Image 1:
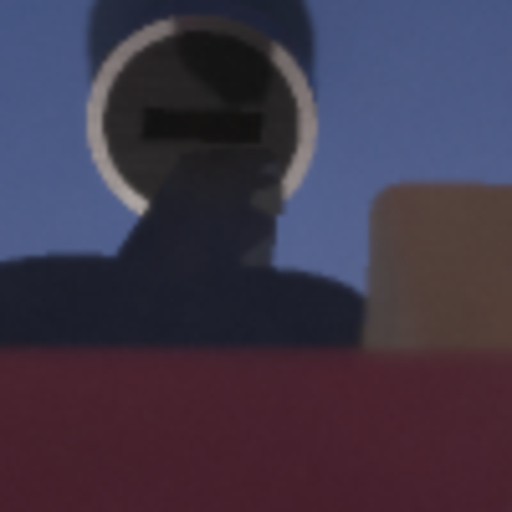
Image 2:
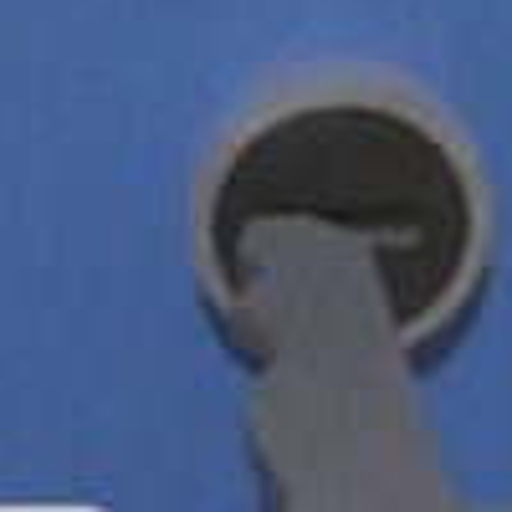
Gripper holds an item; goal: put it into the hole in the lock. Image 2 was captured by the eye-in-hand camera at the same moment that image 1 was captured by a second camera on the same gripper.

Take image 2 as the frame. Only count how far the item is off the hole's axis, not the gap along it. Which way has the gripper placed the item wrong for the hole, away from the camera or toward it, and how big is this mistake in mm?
Toward the camera, 1.9 mm.
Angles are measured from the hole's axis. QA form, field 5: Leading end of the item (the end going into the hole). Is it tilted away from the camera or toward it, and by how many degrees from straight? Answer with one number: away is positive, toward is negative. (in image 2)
-5°
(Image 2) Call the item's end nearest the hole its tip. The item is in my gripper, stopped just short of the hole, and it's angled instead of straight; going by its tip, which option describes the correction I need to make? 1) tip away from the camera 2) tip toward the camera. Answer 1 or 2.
1
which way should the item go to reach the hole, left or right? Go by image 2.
right
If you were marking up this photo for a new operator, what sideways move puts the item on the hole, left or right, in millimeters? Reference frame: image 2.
Right, 3.6 mm
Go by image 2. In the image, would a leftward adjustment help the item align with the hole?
No
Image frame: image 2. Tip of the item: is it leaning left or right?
Left.
